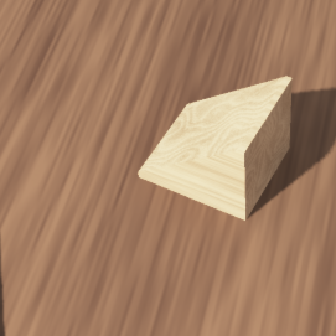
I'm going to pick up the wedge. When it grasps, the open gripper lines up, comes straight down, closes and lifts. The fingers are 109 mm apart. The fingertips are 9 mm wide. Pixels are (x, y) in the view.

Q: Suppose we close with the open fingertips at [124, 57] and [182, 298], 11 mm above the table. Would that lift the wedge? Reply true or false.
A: false
